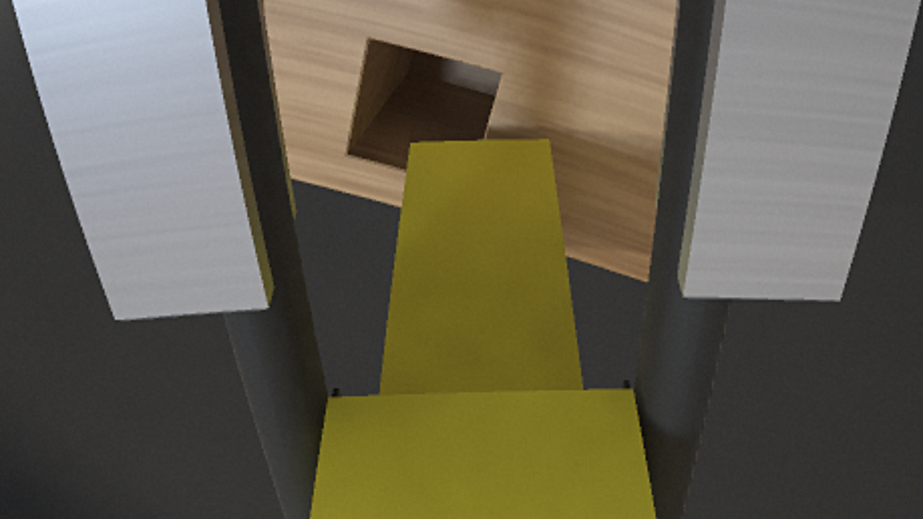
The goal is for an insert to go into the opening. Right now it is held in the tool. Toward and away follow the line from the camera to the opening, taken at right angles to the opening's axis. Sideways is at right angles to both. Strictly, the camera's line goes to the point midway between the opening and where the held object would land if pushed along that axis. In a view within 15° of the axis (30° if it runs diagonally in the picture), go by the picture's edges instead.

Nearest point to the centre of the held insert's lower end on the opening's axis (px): (413, 127)
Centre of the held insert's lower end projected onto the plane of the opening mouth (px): (486, 184)
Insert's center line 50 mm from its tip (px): (482, 341)
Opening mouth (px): (420, 115)
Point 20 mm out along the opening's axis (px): (397, 151)

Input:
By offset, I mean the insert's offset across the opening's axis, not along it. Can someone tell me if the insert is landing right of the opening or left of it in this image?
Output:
It's landing right of it.

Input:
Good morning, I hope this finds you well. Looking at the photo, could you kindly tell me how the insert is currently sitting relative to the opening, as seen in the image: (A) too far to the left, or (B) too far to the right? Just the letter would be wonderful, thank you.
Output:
B

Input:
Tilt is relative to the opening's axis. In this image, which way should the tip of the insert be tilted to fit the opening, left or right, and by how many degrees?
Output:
Right, 11 degrees

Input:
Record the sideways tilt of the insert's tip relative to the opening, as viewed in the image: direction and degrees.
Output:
Left, 11°

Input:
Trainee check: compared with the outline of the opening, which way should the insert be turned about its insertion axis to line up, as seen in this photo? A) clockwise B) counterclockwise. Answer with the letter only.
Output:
A

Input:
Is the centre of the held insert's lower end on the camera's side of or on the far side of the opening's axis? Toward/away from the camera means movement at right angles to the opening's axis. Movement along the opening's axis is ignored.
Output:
Far side

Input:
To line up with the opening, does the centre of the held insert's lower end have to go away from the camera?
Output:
No

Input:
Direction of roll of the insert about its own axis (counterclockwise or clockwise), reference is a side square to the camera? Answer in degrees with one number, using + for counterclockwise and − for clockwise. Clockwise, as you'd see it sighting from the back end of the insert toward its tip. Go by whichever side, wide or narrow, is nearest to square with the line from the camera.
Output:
1
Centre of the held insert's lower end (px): (481, 198)
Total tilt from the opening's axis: 11°
